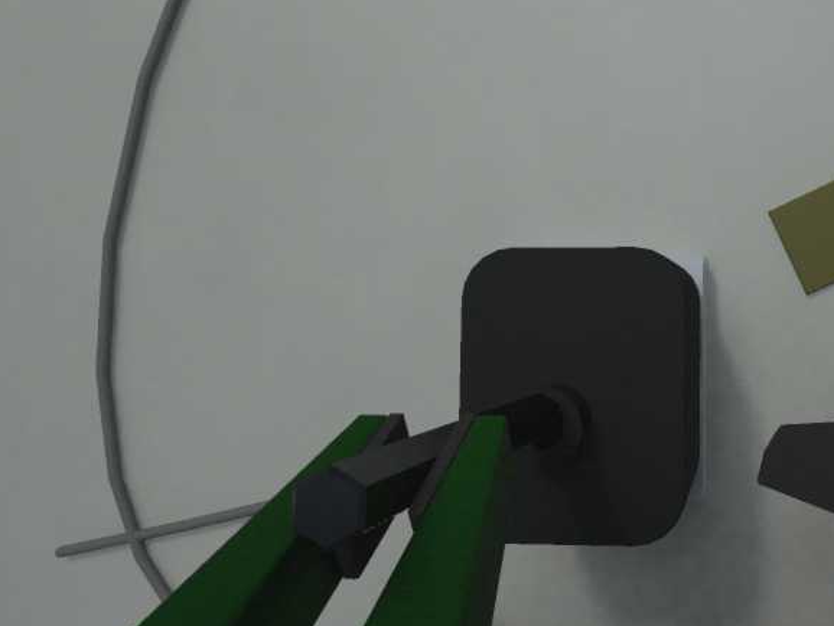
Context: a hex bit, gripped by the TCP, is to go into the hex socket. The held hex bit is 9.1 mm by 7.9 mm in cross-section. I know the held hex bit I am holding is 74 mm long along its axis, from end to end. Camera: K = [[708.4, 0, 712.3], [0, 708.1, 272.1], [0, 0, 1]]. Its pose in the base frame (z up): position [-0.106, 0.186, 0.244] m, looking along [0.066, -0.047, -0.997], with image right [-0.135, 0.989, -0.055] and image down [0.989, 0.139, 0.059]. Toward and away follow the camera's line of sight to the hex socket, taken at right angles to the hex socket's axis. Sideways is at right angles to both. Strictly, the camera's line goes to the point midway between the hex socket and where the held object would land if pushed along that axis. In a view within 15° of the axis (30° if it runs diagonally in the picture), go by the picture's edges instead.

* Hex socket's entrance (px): (542, 427)
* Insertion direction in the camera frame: [0.06, 0.06, 1.00]
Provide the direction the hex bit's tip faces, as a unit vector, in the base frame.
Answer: [0.12, 0.02, -0.99]
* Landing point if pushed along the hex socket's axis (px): (543, 413)
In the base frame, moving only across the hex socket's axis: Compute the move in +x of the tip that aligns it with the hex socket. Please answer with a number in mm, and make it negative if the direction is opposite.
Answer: +2.9
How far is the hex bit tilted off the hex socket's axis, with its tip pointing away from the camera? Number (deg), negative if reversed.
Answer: 0
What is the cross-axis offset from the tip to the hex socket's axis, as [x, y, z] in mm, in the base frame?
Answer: [2.9, 0.4, 0.3]
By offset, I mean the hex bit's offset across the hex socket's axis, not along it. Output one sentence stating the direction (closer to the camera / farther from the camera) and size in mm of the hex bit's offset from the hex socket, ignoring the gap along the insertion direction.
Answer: The hex bit is 1.4 mm closer to the camera.
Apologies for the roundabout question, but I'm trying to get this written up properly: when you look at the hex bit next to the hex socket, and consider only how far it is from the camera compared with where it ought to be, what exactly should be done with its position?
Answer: Move it farther from the camera
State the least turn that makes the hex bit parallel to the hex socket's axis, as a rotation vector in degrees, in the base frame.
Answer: [0, 1, 0]
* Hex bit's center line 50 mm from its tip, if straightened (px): (432, 467)
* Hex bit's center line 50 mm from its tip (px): (430, 463)
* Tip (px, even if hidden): (541, 414)
